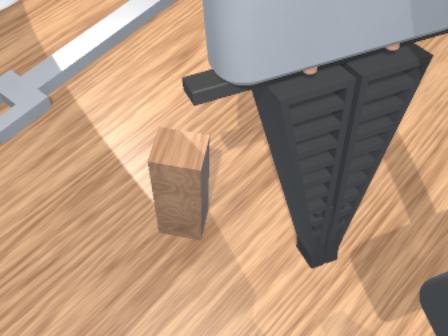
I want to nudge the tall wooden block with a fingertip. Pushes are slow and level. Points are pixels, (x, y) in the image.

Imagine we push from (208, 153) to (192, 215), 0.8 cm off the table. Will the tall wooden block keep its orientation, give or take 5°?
No.
